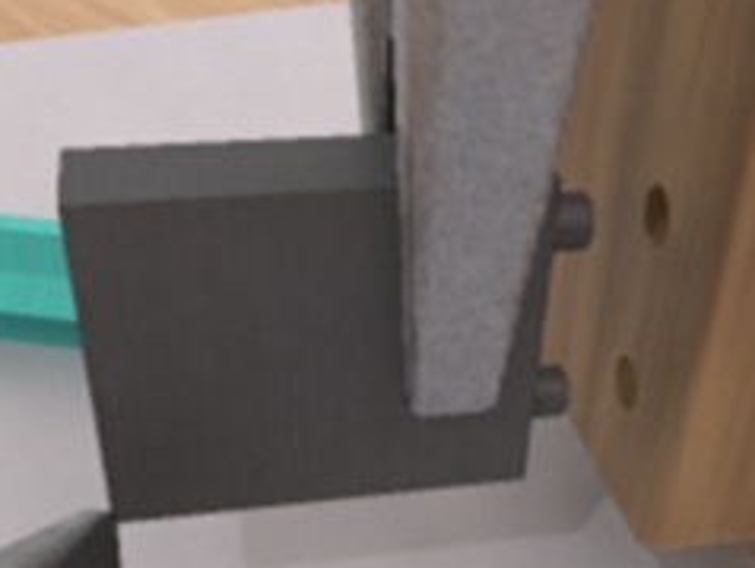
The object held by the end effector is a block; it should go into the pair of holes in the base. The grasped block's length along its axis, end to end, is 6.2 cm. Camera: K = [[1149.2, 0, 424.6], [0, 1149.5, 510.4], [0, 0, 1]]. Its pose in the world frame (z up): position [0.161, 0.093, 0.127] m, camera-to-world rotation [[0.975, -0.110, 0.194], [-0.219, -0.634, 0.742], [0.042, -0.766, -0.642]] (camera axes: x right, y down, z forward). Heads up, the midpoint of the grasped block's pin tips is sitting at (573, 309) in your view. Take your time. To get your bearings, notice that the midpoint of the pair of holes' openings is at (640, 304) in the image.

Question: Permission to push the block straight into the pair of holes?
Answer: Yes. It's lined up and straight, so push it straight in.
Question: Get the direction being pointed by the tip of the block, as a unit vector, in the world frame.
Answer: [1.00, 0.00, 0.00]
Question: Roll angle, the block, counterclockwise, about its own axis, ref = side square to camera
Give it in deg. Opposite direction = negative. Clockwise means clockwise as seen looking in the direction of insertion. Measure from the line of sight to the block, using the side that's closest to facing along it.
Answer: -31
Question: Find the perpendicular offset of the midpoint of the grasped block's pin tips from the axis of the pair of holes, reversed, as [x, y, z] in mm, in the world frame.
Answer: [0.0, 0.0, 0.0]
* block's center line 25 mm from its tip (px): (387, 324)
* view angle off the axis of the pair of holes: 67°
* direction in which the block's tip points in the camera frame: [0.97, -0.11, 0.19]
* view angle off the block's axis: 71°
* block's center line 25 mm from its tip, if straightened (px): (387, 324)
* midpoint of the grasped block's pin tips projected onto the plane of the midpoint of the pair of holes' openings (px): (640, 304)
